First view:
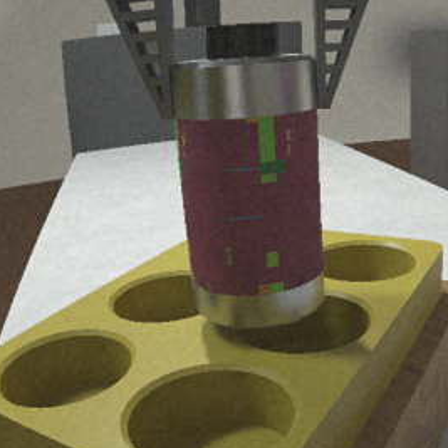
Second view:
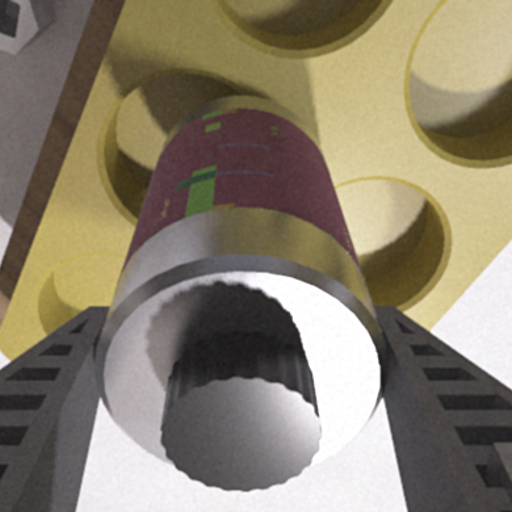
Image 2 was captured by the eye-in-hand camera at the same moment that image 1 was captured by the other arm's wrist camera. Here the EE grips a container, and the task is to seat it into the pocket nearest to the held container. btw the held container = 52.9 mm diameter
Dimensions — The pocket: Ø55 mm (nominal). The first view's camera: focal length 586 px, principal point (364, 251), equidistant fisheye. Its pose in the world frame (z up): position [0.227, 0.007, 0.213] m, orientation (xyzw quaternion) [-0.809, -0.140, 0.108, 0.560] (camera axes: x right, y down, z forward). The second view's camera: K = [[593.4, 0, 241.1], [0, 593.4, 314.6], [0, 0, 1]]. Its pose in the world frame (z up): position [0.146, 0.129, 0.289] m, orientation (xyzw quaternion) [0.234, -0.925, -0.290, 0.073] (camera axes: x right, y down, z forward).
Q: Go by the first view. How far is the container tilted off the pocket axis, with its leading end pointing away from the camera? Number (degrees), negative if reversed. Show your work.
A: If it were straight, the container would be seen about 65° from end-on
It's seen about 65° from end-on
Its back end leans 65 - 65 = 0°
Answer: 0
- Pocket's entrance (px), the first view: (303, 317)
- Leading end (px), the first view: (260, 301)
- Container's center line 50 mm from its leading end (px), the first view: (250, 181)
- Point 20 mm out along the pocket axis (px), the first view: (300, 272)
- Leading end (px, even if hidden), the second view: (241, 181)
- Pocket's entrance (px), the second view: (188, 164)
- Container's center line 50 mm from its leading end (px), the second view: (241, 260)
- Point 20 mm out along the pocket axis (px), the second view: (183, 189)
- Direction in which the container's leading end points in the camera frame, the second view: [0.00, -0.57, 0.82]
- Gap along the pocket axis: 7.5 mm
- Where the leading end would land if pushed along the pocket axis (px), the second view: (241, 172)
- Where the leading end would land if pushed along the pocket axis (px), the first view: (262, 317)

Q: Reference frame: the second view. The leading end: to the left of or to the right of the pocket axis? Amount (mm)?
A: Right, 17.1 mm

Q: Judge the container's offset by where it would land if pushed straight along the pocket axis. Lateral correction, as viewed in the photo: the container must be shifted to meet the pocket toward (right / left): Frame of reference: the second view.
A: Left
